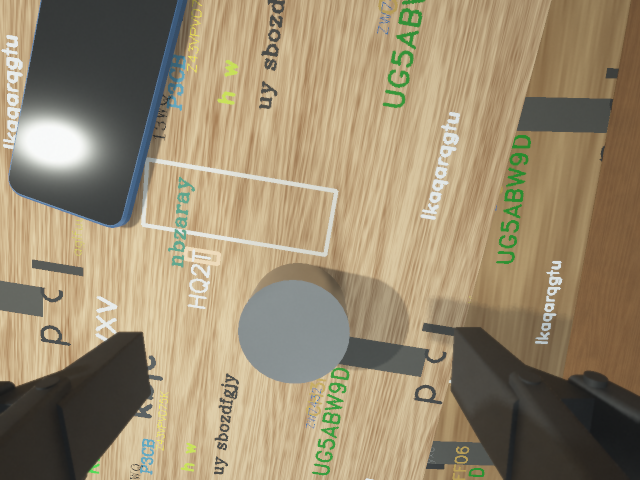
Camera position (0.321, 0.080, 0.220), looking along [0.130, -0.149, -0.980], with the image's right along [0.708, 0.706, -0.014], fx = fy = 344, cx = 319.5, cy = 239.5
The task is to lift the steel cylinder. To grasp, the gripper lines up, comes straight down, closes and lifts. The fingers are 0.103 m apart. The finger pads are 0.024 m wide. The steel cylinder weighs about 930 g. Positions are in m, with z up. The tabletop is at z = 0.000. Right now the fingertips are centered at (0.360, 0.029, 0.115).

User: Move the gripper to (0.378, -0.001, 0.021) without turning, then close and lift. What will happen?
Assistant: It's held firmly, and lifts cleanly.

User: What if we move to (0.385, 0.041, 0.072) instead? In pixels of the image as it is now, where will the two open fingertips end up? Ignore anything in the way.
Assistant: (252, 331) and (474, 329)

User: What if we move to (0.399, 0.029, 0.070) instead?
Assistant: (257, 365) and (472, 363)

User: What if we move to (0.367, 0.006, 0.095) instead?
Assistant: (150, 383) and (402, 380)

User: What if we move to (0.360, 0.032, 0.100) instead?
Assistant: (172, 337) and (444, 333)
